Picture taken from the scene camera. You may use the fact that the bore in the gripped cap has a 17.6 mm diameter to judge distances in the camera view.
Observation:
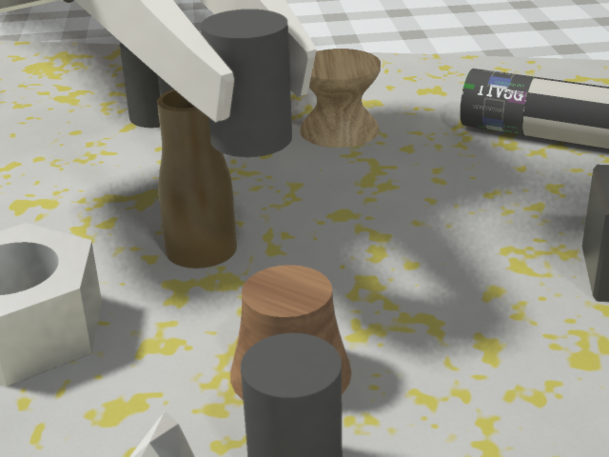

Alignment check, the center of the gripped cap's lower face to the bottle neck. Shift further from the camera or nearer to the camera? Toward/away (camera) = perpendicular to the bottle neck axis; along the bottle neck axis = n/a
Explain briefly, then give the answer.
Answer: Lower end at (251, 139), bottle neck at (186, 98)
Gap along the axis ≈ 0.2 mm
Pushed straight on, it lands at (251, 139)
Its miss has a component of 46.1 px nearer to the camera
Scale that way ≈ 1.6 px/mm
Offset = 46.1 / 1.6 = 28.8 mm
So: further

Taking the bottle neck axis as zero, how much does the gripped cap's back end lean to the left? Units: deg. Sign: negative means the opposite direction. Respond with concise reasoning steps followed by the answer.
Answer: Lower end at (251, 139)
20 mm back along its center line: (246, 63)
If it were straight, that would be at (246, 63)
The difference has a component of 0.0 px to the right
At about 4.22 px/mm, that's 0.0 / 4.22 = 0.0 mm
Its back end leans asin(0.0 / 20) = 0° that way
So: 0
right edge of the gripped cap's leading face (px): (292, 136)
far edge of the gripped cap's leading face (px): (249, 122)
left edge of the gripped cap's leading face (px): (210, 142)
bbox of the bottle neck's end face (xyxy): [157, 86, 215, 110]
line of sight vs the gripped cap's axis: 64°
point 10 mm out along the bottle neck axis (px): (183, 63)
